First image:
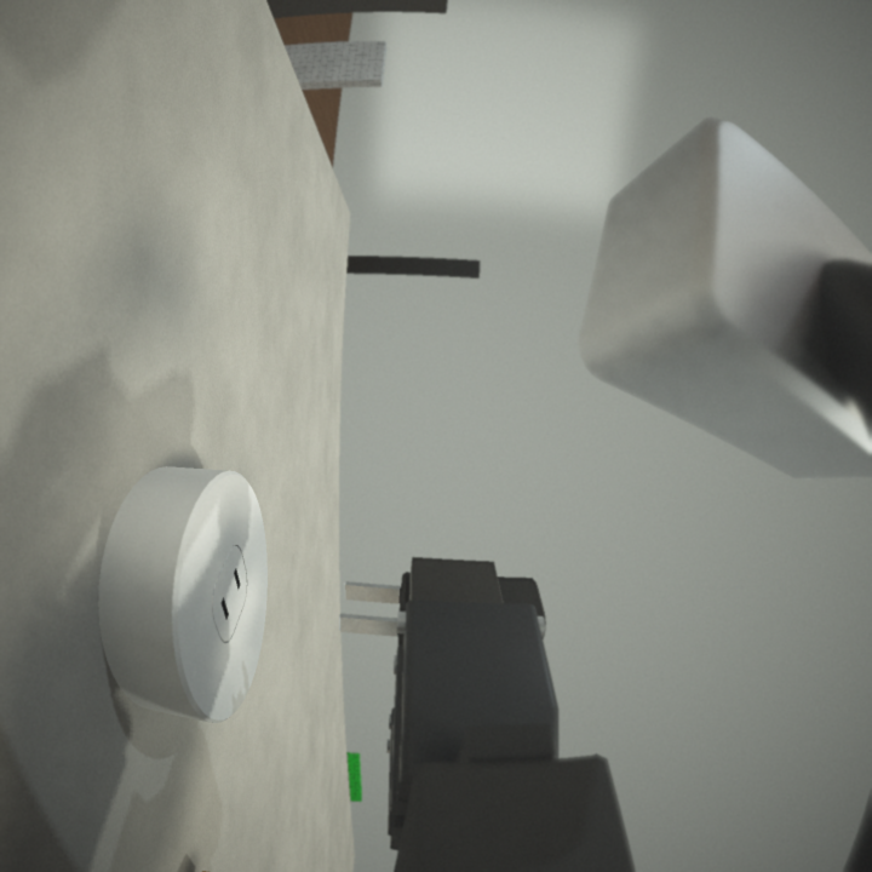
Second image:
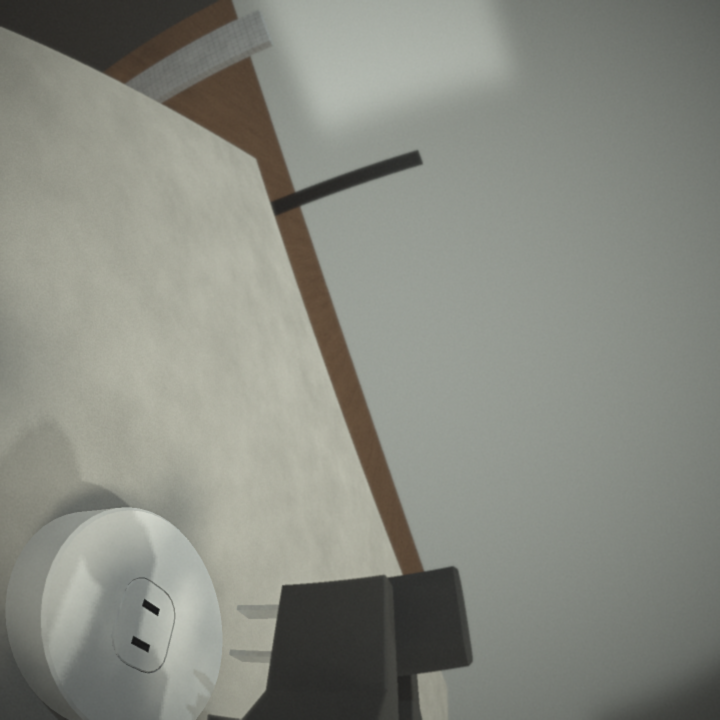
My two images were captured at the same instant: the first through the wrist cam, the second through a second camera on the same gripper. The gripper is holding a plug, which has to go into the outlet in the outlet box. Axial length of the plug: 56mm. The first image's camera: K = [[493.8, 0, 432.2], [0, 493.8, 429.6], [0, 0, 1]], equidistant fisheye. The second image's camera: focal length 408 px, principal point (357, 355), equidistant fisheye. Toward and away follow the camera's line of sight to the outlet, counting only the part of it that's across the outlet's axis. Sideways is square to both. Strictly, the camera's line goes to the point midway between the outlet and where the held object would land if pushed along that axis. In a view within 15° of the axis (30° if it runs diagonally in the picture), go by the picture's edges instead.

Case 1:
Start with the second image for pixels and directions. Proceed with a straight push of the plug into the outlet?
No. Tilt the plug's back end 3 deg toward the camera, pivoting on its tip. Shift the plug 0.8 mm toward the camera. Then slide it straight in.
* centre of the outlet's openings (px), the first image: (231, 593)
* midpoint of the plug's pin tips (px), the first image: (341, 606)
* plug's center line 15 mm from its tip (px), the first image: (394, 610)
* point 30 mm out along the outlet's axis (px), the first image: (330, 602)
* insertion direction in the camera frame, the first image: [-1.00, -0.04, -0.04]
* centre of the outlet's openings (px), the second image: (145, 625)
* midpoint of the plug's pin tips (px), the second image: (238, 633)
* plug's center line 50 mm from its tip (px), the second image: (438, 620)
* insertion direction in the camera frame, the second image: [-0.94, 0.28, 0.19]
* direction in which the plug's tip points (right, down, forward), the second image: [-0.96, 0.24, 0.16]
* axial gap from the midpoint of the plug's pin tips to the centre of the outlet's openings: 33.3 mm
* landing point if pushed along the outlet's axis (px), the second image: (147, 627)
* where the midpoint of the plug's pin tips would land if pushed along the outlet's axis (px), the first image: (231, 595)
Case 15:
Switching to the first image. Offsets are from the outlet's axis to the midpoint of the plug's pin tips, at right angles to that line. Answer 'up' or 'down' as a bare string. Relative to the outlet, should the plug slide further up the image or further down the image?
up
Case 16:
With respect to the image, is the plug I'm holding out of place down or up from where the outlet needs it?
down
